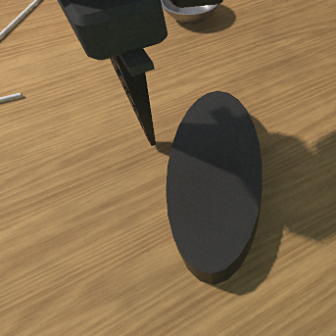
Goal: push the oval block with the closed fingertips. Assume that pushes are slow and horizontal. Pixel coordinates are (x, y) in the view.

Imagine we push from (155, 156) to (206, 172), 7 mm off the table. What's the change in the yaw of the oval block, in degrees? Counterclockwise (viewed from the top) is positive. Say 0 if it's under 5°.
0
